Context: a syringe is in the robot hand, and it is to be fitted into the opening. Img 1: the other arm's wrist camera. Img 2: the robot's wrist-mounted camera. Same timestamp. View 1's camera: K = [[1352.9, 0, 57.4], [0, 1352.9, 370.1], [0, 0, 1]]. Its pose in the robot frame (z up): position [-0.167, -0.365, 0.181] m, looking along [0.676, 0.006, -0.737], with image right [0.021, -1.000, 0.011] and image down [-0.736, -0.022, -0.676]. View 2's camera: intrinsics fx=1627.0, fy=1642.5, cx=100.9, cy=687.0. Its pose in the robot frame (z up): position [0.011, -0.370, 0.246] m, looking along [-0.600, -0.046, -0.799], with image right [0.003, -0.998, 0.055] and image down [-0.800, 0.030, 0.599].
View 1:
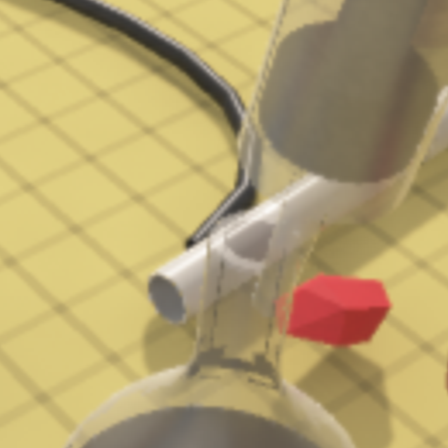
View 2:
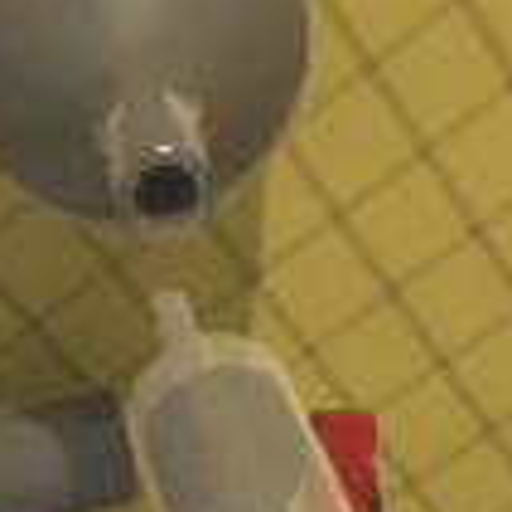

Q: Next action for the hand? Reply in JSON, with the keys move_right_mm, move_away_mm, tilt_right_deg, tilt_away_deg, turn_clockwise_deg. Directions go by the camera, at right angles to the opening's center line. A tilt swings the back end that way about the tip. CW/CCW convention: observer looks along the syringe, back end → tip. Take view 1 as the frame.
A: {"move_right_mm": -2.5, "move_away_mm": 11.2, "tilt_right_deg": -7, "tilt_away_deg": 4, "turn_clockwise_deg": 0}

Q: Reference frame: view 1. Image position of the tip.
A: [268, 304]

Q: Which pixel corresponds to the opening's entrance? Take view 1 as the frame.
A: [255, 240]

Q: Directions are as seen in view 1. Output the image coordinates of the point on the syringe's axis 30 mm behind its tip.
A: [350, 90]

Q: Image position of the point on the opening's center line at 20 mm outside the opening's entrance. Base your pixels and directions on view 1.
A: [278, 94]

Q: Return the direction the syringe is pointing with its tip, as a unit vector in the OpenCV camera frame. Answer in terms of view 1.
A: [-0.12, 0.60, 0.79]

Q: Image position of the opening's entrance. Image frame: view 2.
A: [165, 197]

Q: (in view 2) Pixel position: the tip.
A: [166, 304]

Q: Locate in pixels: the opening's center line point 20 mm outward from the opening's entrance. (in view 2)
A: [183, 272]

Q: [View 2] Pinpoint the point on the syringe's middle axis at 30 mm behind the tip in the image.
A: [228, 457]

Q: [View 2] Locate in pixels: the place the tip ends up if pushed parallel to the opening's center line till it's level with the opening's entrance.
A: [166, 300]

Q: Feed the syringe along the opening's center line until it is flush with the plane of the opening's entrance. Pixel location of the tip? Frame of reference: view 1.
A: [267, 311]

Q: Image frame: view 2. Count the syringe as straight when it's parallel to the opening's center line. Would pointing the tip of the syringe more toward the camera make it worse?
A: Yes

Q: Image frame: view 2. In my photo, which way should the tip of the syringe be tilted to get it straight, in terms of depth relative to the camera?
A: Away from the camera
